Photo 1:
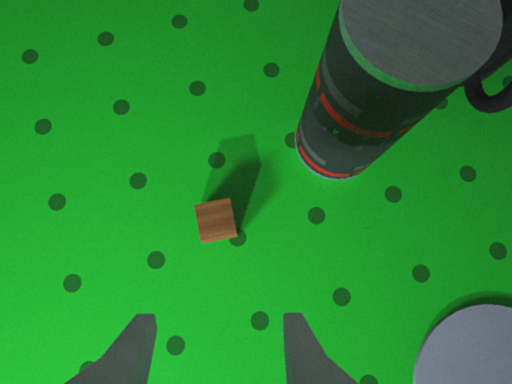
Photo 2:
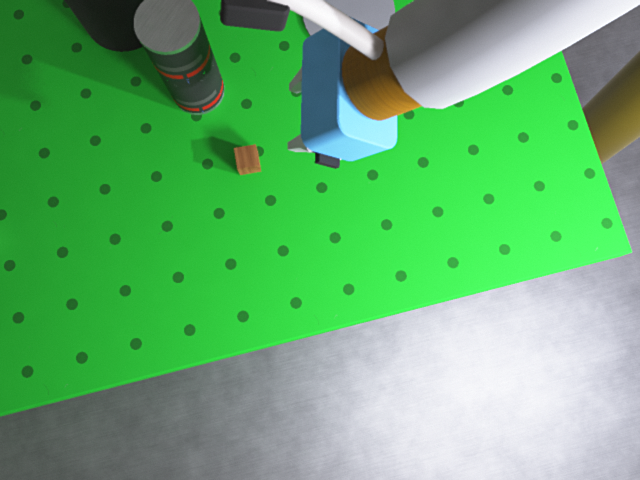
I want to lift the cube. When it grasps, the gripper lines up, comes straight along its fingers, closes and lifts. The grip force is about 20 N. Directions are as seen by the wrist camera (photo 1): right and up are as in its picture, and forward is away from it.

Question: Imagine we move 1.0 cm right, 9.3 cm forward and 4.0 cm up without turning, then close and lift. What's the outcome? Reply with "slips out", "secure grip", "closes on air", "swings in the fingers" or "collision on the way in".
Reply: collision on the way in
